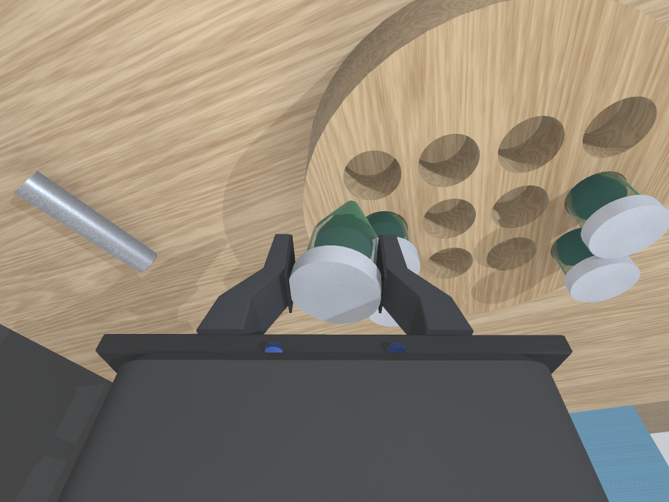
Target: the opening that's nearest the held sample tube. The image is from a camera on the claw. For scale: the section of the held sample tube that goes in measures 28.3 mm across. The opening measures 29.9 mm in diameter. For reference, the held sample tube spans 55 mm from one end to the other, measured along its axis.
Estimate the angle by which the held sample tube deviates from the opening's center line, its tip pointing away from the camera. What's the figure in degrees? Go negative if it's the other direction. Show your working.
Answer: Tip at (351, 206)
50 mm back along its center line: (335, 285)
If it were straight, that would be at (355, 289)
The difference has a component of 5.0 px closer to the camera
At about 1.71 px/mm, that's 5.0 / 1.71 = 2.9 mm
Its rear end leans asin(2.9 / 50) = 3° that way, so its tip points farther from the camera
So: 3

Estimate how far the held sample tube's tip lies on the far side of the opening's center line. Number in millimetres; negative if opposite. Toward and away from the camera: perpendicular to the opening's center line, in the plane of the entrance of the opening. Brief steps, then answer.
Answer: Tip at (351, 206), opening at (372, 176)
Gap along the axis ≈ 21.0 mm
Pushed straight in, it lands at (350, 181)
Its miss has a component of 2.5 px farther from the camera
Scale that way ≈ 1.64 px/mm
Offset = 2.5 / 1.64 = 1.5 mm
So: 1.5

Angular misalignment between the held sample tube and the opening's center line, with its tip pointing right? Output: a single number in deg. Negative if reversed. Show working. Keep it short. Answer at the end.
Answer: Tip at (351, 206)
50 mm back along its center line: (335, 285)
If it were straight, that would be at (355, 289)
The difference has a component of 19.2 px left
At about 2.68 px/mm, that's 19.2 / 2.68 = 7.2 mm
Its rear end leans asin(7.2 / 50) = 8° that way, so its tip points right
So: 8

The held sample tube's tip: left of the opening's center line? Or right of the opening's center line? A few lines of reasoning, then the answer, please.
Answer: Tip at (351, 206), opening at (372, 176)
Gap along the axis ≈ 21.0 mm
Pushed straight in, it lands at (350, 181)
Its miss has a component of 22.1 px left
Scale that way ≈ 1.95 px/mm
Offset = 22.1 / 1.95 = 11.3 mm
So: left

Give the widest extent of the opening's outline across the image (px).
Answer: 58 px

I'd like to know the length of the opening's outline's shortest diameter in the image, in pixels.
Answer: 49 px

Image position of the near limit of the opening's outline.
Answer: (370, 150)

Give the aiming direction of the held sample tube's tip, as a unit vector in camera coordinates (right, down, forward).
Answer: [0.15, -0.67, 0.73]
